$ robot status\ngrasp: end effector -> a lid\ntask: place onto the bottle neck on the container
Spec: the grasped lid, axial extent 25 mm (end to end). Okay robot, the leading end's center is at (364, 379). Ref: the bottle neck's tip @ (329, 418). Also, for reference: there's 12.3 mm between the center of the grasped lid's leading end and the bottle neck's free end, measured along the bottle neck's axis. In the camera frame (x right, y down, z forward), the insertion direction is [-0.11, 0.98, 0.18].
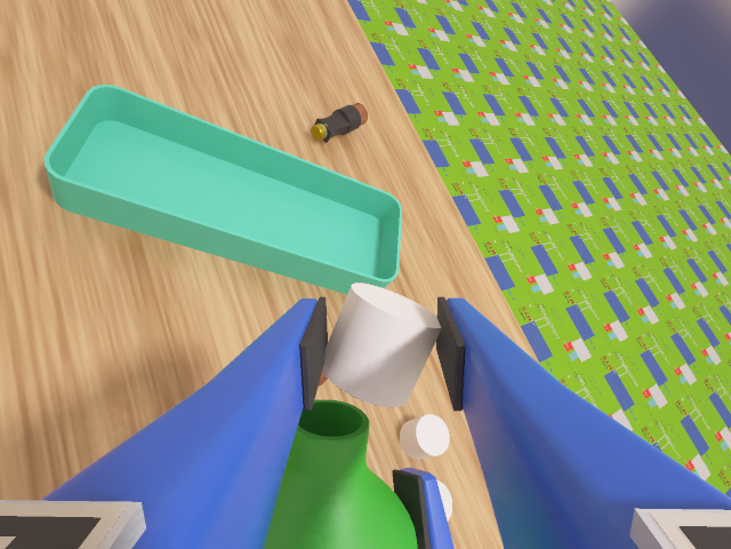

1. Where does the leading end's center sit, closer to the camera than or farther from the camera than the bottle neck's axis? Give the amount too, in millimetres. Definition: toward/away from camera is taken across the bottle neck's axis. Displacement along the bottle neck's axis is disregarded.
farther, 2.7 mm
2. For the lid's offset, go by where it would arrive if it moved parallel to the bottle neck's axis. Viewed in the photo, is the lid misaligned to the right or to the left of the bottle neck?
Right
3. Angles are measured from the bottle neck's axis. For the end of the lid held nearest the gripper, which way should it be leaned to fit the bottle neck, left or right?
left
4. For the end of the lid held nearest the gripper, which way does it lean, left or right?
right
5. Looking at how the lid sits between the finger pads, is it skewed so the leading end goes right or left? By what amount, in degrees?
left, 23.1 degrees
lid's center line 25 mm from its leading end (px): (397, 304)
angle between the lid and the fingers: 94.8 degrees
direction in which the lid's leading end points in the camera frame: [-0.38, 0.91, 0.18]
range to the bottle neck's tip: 13.6 cm
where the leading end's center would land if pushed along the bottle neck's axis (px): (360, 416)
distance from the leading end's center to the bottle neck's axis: 9.6 mm
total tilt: 16.1 degrees
